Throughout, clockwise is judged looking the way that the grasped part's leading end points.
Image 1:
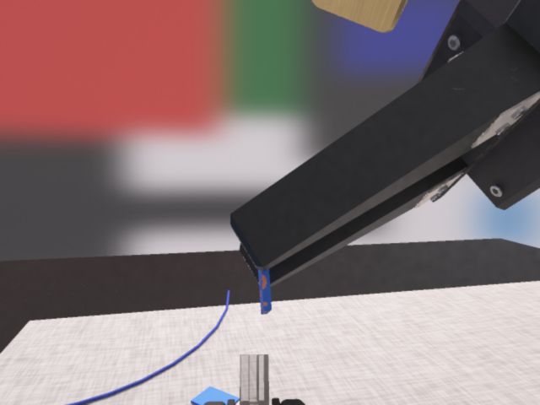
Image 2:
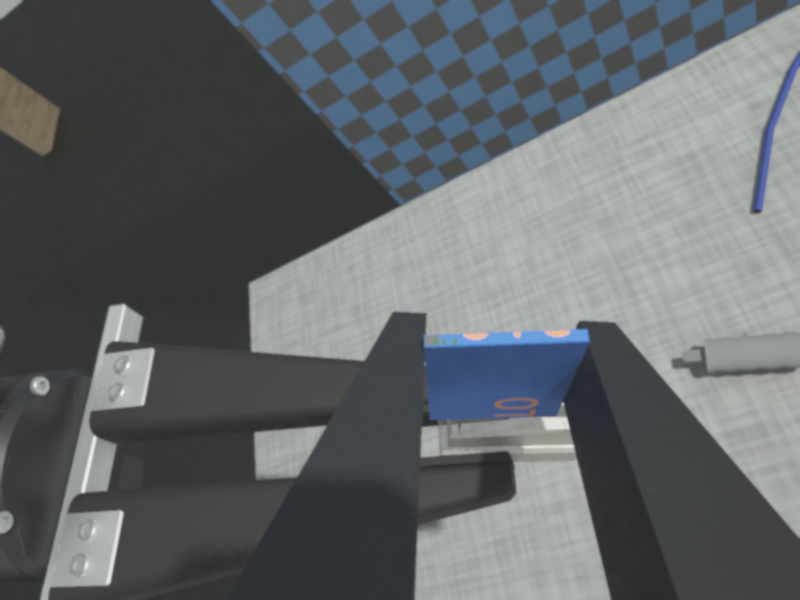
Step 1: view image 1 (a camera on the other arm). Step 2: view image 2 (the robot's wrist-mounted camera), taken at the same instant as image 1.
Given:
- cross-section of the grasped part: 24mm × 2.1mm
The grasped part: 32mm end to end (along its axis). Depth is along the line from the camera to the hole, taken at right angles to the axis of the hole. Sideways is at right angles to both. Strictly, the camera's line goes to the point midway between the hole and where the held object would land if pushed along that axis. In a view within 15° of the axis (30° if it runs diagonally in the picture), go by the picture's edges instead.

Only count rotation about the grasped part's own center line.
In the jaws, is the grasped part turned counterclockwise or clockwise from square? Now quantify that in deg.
4° counterclockwise
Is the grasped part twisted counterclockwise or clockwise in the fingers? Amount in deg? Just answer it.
4° counterclockwise
